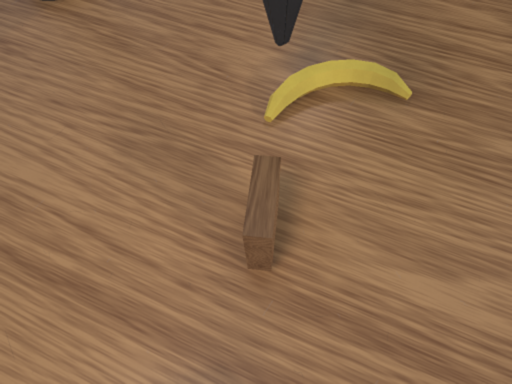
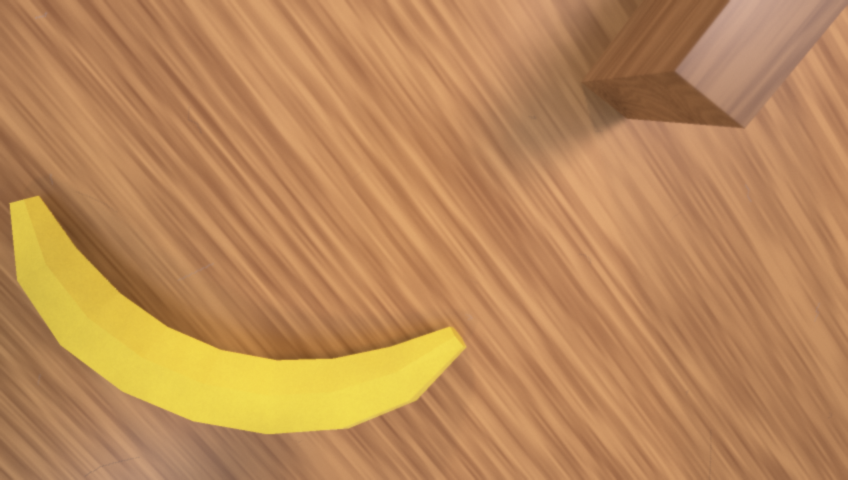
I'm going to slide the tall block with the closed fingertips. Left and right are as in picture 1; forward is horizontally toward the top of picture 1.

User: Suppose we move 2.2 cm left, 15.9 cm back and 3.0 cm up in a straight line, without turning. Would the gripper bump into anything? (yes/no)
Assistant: no
